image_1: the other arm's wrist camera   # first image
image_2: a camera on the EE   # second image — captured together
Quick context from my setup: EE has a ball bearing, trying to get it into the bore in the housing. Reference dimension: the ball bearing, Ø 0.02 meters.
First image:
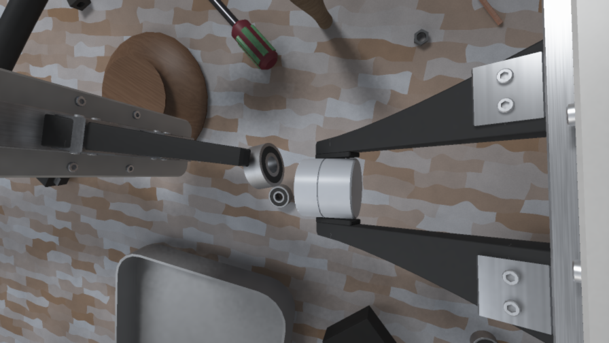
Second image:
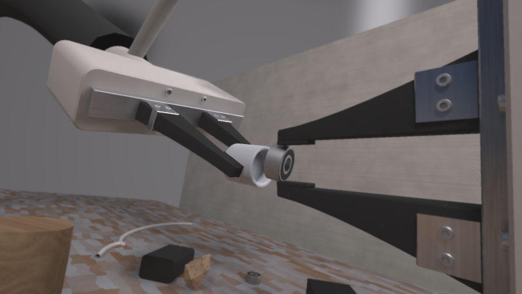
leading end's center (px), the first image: [272, 164]
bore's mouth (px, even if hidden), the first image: [304, 187]
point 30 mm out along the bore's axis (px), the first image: [246, 185]
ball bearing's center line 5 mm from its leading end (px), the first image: [263, 166]
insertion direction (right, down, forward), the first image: [0.94, 0.01, -0.35]
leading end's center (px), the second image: [272, 160]
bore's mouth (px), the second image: [264, 167]
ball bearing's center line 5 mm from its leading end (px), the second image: [281, 163]
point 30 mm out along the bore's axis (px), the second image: [307, 174]
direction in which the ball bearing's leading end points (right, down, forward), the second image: [-0.86, -0.21, 0.47]
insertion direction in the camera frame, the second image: [-0.78, -0.08, 0.62]
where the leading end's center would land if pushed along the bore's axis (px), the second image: [254, 158]
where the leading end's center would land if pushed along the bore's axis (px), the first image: [300, 164]
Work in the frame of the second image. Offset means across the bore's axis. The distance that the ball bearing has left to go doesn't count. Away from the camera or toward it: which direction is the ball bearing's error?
Toward the camera.
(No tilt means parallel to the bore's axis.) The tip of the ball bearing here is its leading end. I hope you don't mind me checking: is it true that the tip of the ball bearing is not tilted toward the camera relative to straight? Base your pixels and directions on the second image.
No
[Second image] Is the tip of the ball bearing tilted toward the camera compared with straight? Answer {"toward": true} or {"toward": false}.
{"toward": true}
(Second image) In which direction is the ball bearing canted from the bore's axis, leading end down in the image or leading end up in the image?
up
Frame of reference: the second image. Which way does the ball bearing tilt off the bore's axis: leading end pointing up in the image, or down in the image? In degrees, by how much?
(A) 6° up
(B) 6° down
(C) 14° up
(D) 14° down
A
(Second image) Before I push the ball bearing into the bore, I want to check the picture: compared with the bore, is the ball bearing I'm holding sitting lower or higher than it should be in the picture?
higher
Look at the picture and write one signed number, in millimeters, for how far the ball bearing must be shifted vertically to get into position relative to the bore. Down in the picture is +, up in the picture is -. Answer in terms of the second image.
+4.3 mm
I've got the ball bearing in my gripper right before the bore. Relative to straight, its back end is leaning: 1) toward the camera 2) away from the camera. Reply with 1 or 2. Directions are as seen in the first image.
2
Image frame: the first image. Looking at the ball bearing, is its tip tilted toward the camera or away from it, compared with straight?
toward
